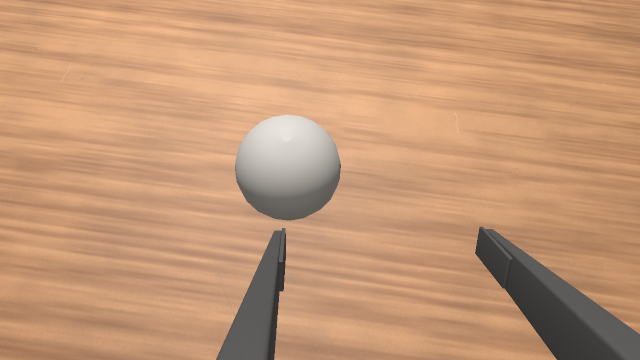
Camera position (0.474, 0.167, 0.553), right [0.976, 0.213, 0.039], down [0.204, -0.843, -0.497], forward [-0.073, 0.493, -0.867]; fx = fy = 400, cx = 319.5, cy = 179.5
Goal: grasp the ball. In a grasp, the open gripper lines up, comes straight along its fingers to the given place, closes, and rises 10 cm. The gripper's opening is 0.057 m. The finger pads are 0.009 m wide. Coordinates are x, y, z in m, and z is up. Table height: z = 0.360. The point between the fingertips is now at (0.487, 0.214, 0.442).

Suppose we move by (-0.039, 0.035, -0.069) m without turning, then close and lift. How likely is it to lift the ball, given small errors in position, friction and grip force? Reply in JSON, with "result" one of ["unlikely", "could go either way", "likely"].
{"result": "could go either way"}

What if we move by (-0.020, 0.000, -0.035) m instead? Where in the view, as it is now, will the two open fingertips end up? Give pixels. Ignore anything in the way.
(237, 264) and (389, 262)

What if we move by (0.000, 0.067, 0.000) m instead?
(331, 77) and (480, 79)

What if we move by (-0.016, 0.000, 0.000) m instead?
(233, 229) and (423, 228)

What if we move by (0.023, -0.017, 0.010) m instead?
(358, 308) and (583, 305)
